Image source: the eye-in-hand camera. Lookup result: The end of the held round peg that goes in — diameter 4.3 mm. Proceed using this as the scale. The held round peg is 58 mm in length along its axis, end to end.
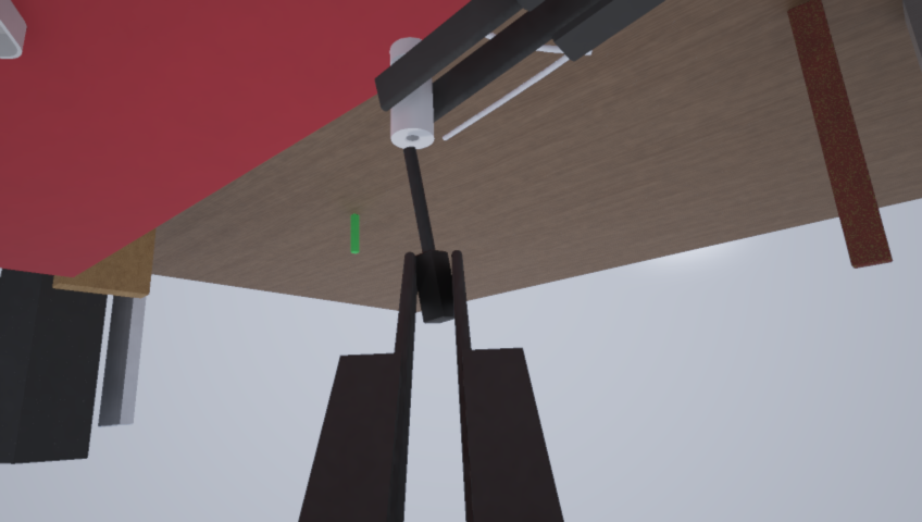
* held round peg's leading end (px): (409, 149)
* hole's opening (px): (412, 139)
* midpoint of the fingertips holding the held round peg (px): (434, 270)
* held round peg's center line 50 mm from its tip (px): (437, 295)
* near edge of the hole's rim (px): (412, 135)
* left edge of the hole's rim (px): (405, 139)
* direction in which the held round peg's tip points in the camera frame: [-0.19, -0.96, 0.23]
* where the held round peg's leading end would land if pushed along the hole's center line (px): (409, 135)
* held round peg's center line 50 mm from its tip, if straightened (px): (412, 296)
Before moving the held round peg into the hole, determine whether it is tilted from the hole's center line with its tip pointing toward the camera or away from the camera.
toward
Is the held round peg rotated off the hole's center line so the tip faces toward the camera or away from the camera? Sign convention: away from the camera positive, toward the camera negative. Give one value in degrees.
-3
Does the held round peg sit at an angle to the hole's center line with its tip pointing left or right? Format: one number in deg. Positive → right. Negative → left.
-9
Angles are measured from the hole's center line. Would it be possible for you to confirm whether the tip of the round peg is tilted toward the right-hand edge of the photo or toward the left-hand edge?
It is tilted toward the left-hand edge.
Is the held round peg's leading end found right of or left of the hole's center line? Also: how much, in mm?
left, 1.1 mm
